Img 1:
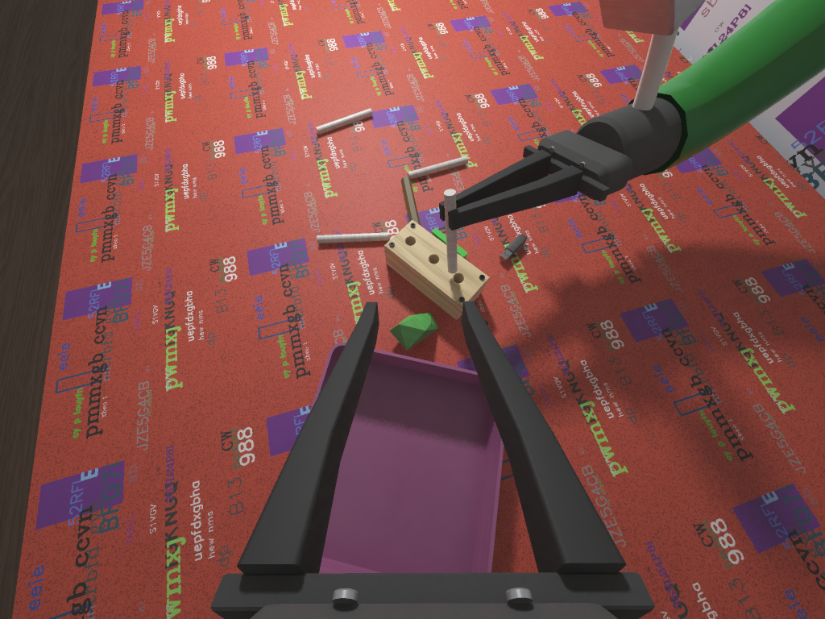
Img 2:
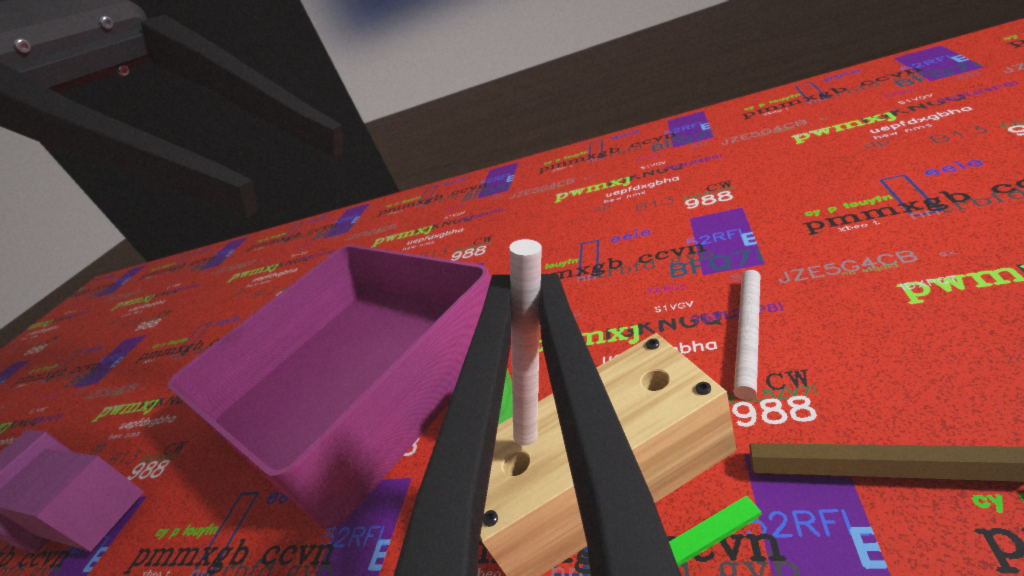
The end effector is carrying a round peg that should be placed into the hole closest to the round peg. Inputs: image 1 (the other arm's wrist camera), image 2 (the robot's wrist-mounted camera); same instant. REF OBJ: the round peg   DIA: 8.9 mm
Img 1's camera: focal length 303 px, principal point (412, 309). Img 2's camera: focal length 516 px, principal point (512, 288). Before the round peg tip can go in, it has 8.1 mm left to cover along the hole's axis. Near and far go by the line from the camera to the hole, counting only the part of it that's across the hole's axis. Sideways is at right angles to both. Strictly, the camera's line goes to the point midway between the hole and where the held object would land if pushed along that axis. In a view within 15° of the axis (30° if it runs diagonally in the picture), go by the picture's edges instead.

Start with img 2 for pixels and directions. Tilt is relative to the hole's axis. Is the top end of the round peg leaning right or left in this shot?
Right.
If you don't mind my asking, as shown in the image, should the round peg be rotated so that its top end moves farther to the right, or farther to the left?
Its top end should move 18° farther to the left.
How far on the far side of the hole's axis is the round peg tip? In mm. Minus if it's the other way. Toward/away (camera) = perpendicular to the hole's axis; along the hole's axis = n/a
1.6
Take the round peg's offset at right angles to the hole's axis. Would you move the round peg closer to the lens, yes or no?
Yes
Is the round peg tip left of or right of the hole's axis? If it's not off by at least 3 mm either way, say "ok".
Right
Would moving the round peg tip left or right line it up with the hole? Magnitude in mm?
Left, 7.7 mm
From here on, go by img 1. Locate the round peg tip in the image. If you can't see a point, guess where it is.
(452, 270)
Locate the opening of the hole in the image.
(458, 278)
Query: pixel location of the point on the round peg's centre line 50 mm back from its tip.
(451, 225)
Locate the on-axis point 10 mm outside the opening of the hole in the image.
(460, 273)
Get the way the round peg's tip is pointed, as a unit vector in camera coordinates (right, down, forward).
[0.13, 0.62, 0.78]
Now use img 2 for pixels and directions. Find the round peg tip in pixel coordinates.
(525, 435)
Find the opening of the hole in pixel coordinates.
(515, 462)
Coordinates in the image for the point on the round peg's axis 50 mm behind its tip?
(525, 328)
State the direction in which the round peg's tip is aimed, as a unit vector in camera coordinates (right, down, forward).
[0.01, 0.83, 0.56]
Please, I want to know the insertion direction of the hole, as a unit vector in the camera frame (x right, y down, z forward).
[0.34, 0.77, 0.54]
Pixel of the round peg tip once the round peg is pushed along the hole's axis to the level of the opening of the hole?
(532, 449)
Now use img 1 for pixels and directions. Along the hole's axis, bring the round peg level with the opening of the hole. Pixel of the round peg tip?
(451, 274)
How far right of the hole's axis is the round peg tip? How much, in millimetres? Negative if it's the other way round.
-7.7
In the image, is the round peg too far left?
Yes
